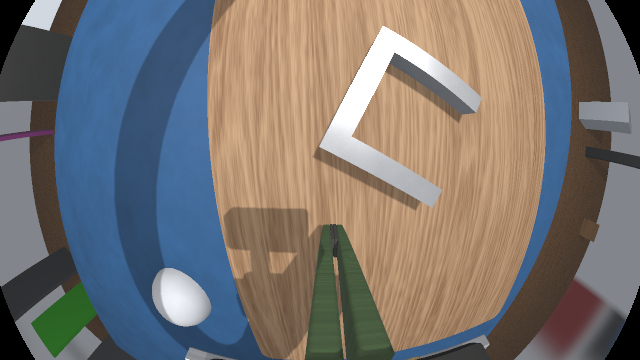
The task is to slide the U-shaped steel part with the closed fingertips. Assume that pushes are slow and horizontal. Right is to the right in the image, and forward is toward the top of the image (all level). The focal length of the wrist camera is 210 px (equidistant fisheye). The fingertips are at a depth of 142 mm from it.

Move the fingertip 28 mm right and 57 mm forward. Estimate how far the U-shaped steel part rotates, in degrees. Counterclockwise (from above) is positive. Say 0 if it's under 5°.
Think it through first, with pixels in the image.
The push goes from (332, 232) to (377, 149).
In the image, it goes mostly up.
The center of mass is at (396, 109).
The push's line passes through the center of mass.
Pushing up, through the center of mass, slides it with almost no turn.
Answer: 0

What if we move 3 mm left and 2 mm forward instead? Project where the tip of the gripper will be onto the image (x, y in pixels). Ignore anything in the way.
(328, 229)

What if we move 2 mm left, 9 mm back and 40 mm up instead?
(332, 278)

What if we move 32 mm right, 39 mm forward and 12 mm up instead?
(387, 180)
